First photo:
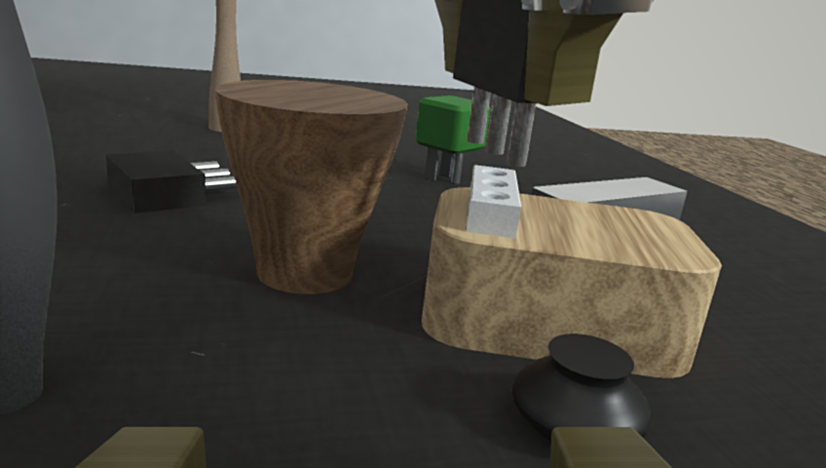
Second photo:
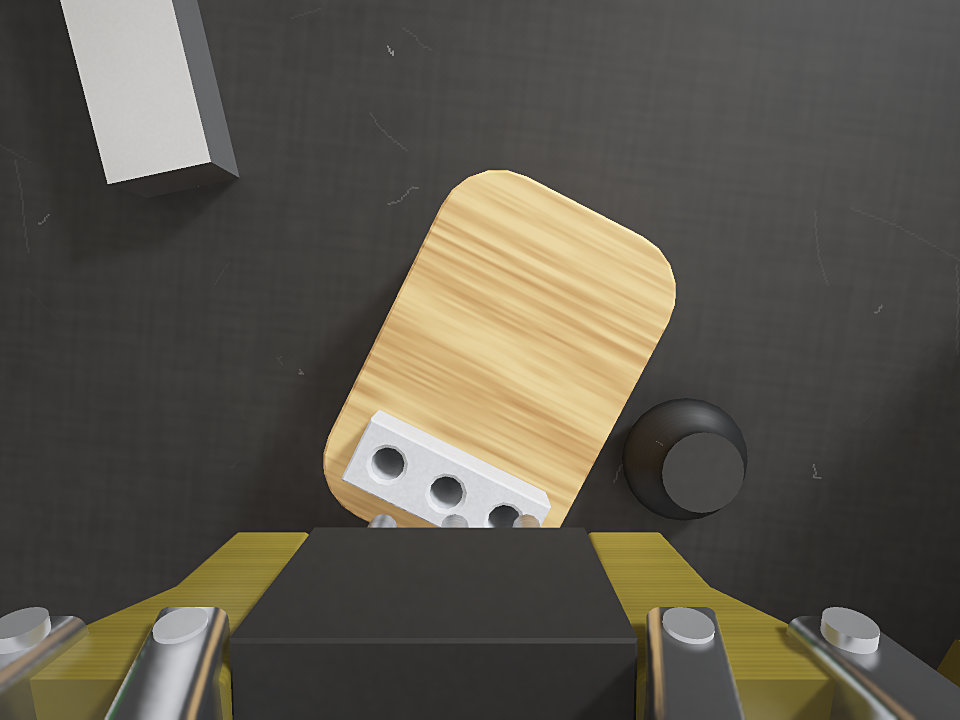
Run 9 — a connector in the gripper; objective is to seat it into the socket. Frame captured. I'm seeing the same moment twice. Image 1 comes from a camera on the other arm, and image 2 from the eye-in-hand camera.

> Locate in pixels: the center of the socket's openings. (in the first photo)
(495, 183)

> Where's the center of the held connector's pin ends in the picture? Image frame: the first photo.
(494, 152)

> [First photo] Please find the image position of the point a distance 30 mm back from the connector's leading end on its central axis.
(511, 36)

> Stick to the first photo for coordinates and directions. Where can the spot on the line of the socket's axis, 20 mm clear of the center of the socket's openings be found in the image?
(506, 111)

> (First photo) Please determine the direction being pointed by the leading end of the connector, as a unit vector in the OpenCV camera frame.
[-0.10, 0.93, 0.35]

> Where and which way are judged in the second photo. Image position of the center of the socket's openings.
(445, 493)

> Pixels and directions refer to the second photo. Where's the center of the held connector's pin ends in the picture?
(454, 527)

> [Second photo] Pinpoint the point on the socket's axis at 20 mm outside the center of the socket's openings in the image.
(437, 536)

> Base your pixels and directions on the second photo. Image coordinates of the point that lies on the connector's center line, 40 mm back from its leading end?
(436, 683)

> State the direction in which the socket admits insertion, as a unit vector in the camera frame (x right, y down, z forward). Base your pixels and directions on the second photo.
[0.00, -0.08, 1.00]

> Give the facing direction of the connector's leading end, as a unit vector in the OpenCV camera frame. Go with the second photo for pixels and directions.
[0.00, -0.08, 1.00]

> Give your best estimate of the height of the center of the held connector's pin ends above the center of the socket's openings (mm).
9.2 mm

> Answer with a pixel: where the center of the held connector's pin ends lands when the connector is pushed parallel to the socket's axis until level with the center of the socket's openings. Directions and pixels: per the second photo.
(457, 509)

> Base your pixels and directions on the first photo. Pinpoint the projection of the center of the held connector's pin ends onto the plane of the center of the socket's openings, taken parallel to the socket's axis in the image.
(489, 185)

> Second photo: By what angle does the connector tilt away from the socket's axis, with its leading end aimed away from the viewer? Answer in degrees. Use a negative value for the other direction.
0.0

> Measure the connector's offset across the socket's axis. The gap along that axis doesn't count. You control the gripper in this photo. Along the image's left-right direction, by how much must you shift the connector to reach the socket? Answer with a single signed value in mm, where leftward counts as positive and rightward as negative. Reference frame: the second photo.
+2.4 mm

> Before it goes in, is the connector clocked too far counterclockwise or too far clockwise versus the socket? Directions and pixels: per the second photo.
counterclockwise

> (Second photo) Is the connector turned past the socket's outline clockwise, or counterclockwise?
counterclockwise

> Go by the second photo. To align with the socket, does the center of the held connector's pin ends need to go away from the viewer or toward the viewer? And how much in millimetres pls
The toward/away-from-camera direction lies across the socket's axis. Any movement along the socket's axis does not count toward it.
toward, 2.5 mm

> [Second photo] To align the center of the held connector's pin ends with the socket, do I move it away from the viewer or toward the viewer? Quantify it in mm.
toward, 2.5 mm

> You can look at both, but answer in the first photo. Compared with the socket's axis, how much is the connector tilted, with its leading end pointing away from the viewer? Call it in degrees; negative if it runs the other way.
0.0
